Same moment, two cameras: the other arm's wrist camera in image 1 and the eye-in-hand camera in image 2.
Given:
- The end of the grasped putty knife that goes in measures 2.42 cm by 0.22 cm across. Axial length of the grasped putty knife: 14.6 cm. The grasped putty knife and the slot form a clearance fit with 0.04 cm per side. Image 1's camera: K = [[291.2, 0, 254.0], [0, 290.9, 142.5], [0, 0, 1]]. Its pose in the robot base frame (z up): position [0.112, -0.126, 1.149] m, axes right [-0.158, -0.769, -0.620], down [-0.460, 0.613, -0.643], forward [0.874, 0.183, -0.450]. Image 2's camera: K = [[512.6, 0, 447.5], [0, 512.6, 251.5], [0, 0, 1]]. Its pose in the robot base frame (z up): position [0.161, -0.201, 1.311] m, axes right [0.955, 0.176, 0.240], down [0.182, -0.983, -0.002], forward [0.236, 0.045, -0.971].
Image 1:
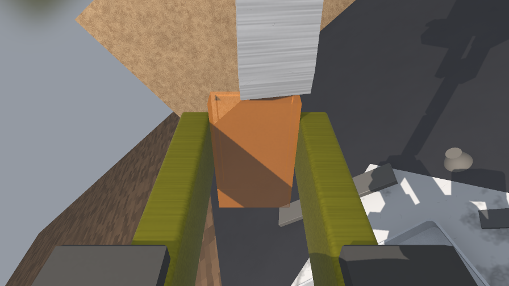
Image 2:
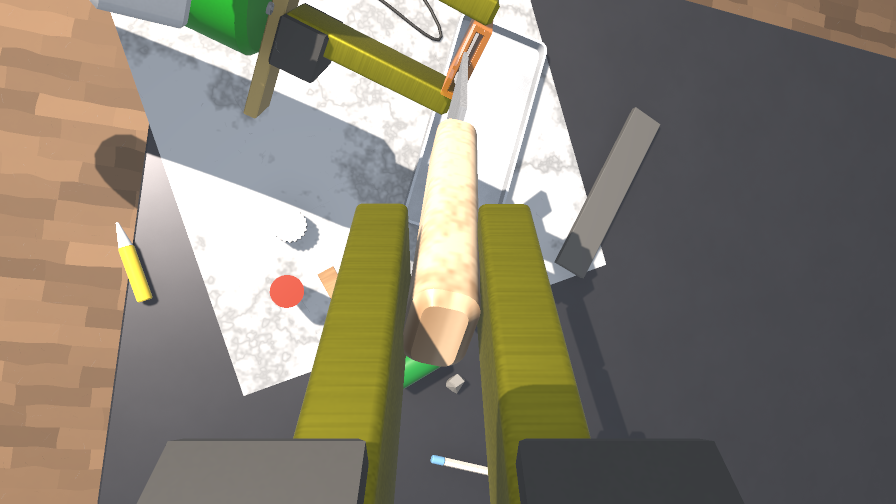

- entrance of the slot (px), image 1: (254, 97)
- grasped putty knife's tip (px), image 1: (275, 96)
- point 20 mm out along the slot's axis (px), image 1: (254, 35)
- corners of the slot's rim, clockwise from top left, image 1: (216, 95), (292, 95), (293, 99), (215, 99)
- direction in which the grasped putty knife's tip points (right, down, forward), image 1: [0.00, 0.82, 0.57]
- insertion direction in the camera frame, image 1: [0.00, 0.78, 0.62]
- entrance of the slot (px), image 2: (465, 64)
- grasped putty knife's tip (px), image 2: (457, 81)
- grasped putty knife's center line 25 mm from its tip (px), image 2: (456, 102)
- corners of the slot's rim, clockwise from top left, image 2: (476, 32), (483, 36), (454, 94), (447, 91)
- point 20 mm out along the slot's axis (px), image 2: (461, 78)
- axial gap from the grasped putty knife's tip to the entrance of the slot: 0.3 mm
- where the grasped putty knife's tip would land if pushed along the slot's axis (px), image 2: (458, 81)
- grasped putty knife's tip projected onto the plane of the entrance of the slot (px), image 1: (275, 96)
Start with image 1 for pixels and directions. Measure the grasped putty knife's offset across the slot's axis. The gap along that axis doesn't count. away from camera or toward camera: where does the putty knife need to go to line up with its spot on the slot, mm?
toward camera, 0.6 mm
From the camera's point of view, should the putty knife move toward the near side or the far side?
Toward the near side.
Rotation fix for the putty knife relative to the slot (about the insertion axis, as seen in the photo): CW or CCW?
CW
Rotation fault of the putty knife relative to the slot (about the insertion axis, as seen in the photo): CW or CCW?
CCW
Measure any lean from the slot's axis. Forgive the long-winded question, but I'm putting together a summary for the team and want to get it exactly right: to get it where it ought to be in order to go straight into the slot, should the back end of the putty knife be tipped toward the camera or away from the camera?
Toward
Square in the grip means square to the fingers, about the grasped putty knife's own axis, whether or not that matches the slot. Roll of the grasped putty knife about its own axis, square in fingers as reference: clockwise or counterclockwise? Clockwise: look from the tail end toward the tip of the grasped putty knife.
clockwise
